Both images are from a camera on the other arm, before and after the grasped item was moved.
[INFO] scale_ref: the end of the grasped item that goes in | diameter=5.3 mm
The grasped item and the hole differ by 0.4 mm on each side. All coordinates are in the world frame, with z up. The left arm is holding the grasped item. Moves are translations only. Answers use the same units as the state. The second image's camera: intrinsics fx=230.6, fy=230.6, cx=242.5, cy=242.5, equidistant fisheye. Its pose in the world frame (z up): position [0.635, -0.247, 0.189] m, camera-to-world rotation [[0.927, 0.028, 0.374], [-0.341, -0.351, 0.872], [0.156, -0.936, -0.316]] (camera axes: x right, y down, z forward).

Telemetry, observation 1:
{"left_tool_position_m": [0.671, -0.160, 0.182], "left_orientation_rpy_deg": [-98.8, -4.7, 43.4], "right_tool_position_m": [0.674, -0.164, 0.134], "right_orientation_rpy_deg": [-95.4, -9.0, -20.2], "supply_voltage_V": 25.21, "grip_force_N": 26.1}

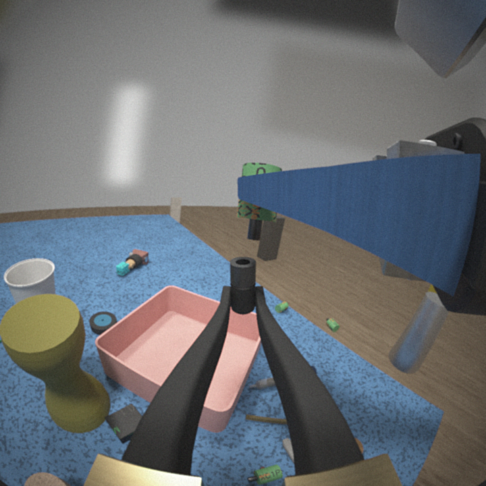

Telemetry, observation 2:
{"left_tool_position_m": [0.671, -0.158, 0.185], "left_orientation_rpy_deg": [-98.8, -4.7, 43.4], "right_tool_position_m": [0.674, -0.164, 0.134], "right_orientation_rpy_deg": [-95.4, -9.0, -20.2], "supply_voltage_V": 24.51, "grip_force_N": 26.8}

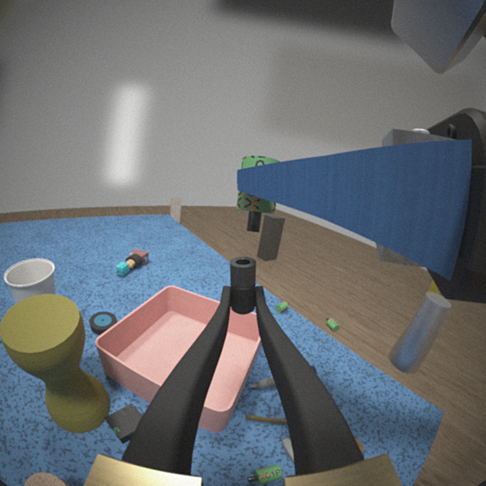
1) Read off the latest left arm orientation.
[-98.8, -4.7, 43.4]

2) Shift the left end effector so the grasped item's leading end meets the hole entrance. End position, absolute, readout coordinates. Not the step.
[0.668, -0.159, 0.172]

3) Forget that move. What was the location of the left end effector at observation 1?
[0.671, -0.160, 0.182]
